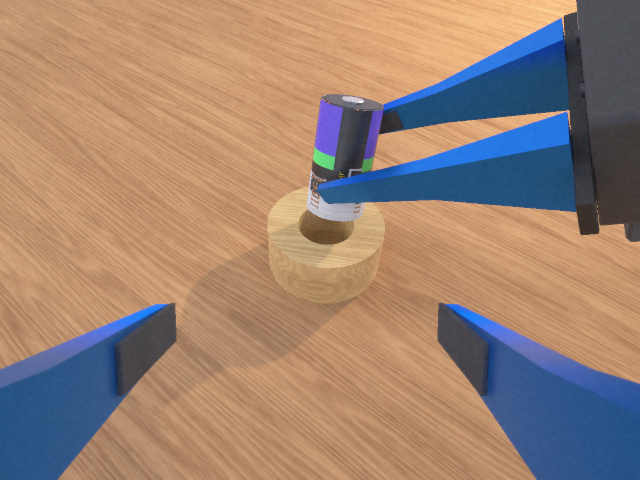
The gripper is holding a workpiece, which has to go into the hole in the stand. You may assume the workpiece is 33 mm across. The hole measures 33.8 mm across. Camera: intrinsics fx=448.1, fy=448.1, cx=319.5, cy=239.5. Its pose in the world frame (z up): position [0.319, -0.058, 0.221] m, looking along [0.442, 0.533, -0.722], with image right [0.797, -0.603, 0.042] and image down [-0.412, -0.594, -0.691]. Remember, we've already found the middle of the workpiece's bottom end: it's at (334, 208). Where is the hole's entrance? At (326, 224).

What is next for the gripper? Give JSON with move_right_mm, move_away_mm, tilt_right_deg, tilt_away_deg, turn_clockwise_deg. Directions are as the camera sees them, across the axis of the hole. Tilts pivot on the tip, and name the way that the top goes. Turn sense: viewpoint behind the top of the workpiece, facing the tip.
{"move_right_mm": -4.3, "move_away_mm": 0.7, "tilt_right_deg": -4, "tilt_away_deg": -17, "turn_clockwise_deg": 0}
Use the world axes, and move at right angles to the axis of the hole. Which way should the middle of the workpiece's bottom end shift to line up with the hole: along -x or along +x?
-x
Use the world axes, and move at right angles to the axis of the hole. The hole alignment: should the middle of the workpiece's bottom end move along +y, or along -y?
+y
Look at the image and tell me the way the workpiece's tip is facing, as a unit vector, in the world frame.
[-0.25, -0.17, -0.95]
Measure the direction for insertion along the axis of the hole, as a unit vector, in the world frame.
[0.00, 0.00, -1.00]
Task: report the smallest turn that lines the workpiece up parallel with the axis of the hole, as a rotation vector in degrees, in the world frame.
[10, -14, 0]
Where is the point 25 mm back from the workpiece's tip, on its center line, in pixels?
(341, 167)
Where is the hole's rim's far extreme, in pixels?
(328, 205)
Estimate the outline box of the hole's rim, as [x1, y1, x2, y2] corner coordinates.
[298, 205, 354, 244]
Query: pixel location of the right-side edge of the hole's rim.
(354, 226)
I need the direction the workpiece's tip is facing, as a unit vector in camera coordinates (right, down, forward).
[-0.13, 0.86, 0.48]
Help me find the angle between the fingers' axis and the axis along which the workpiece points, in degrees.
63 degrees
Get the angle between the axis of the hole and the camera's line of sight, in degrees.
46 degrees
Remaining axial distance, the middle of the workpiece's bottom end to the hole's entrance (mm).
13.7 mm
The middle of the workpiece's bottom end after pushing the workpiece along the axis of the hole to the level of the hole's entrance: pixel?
(333, 225)
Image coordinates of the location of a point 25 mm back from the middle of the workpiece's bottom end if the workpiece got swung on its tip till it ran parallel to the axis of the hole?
(337, 174)
